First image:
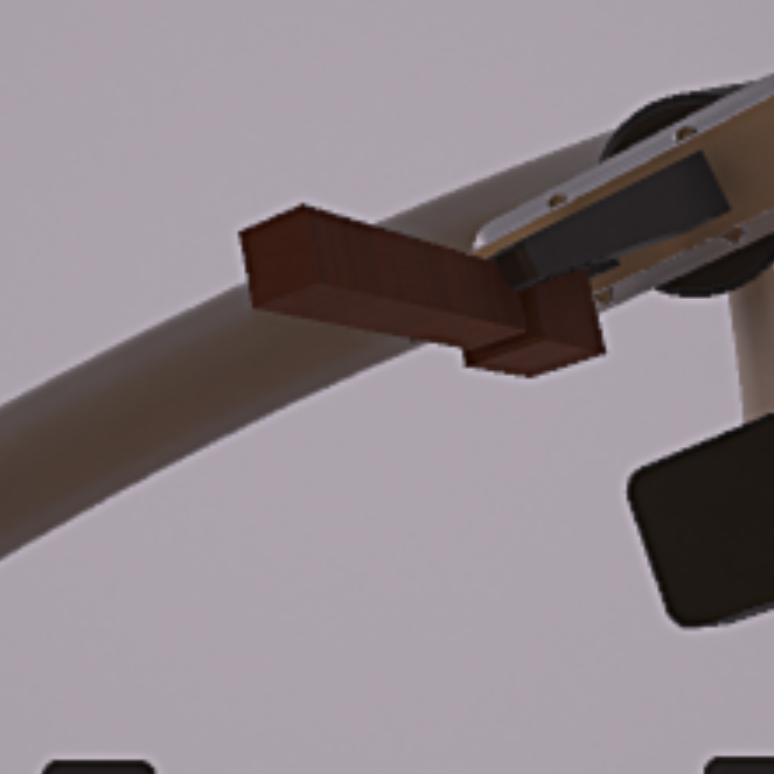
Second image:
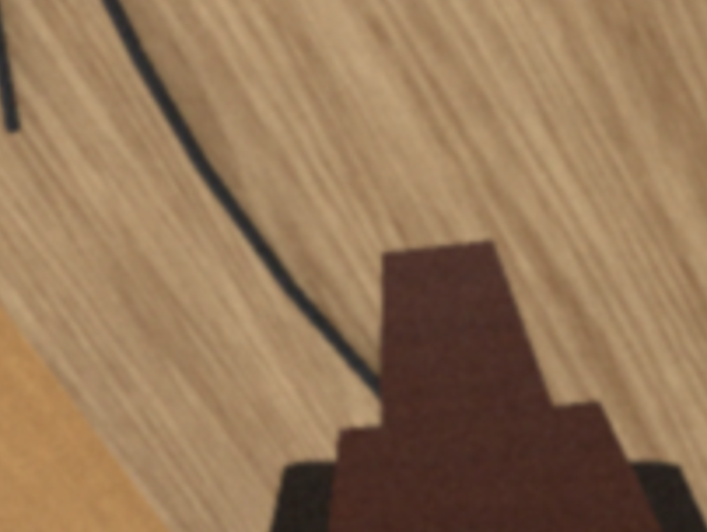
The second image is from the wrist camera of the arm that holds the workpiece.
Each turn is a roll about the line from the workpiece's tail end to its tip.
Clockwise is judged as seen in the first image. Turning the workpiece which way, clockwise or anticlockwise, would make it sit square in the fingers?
Anticlockwise
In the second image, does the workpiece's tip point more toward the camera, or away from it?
Away
